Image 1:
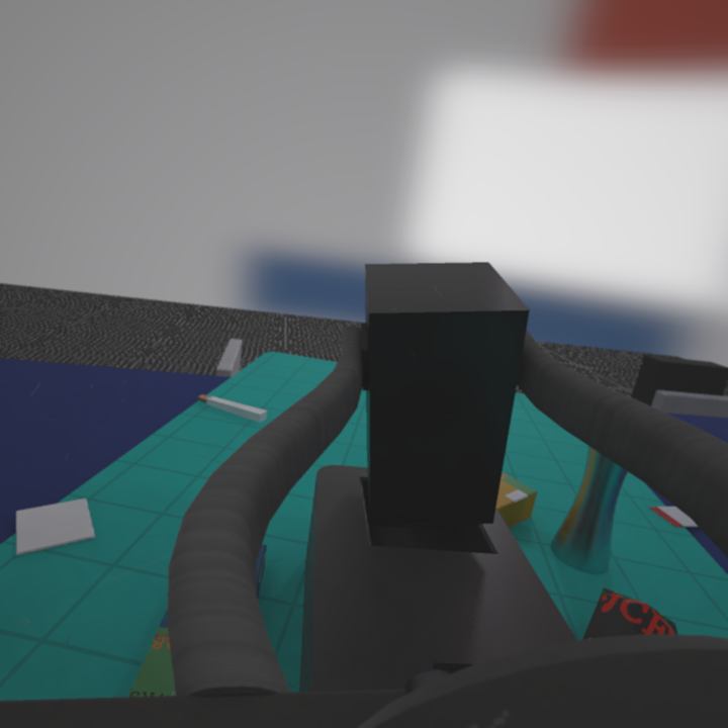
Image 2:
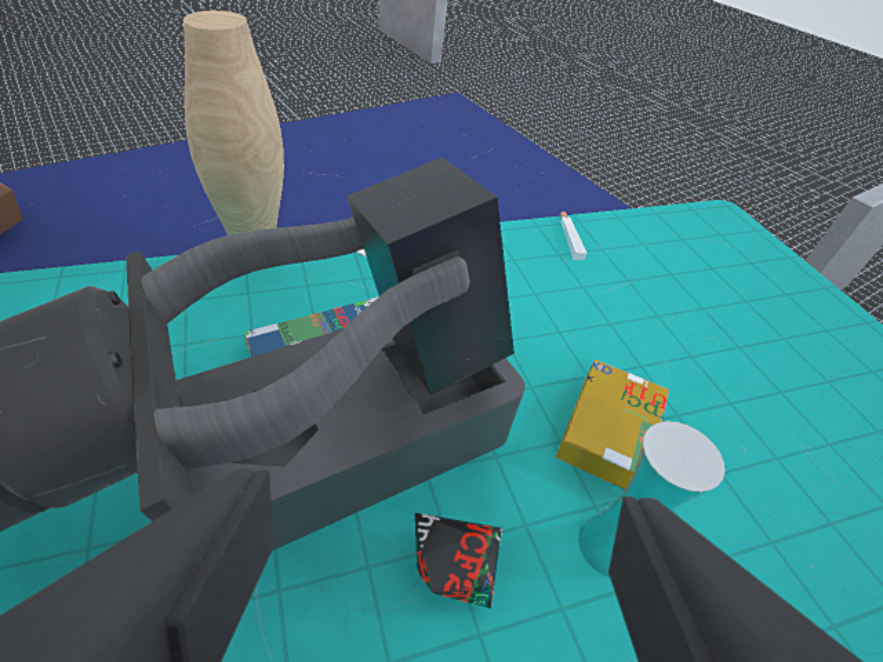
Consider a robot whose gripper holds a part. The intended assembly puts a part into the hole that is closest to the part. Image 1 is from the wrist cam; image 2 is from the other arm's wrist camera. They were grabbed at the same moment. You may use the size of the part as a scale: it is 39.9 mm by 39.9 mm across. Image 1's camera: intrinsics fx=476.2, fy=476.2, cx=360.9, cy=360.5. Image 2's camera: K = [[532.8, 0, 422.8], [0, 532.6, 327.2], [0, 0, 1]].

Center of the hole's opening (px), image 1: (421, 511)
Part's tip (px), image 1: (423, 481)
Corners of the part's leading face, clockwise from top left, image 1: (366, 447), (466, 445), (493, 523), (370, 526)
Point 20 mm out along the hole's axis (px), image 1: (431, 461)
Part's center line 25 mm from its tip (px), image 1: (427, 425)
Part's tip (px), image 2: (451, 346)
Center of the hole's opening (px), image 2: (441, 363)
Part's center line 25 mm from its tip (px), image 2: (441, 303)
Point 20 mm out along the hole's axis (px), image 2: (446, 333)
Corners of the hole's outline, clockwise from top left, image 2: (382, 347), (456, 322), (503, 381), (423, 412)
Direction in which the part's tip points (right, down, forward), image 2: [0.19, 0.72, 0.67]
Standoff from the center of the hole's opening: 9.8 mm
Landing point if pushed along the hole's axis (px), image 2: (448, 361)
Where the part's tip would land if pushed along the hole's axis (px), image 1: (418, 505)
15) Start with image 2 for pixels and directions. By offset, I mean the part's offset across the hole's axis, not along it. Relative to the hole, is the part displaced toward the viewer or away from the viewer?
Away from the viewer
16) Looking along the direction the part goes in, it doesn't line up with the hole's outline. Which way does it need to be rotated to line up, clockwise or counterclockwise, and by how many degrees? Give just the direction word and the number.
counterclockwise 3
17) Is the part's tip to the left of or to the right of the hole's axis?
Right
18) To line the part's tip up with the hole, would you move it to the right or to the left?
Left
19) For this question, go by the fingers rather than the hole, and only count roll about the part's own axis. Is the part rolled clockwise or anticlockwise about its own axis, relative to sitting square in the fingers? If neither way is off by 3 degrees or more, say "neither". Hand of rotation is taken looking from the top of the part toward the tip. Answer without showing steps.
neither
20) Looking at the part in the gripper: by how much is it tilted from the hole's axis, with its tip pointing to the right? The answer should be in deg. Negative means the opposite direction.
16
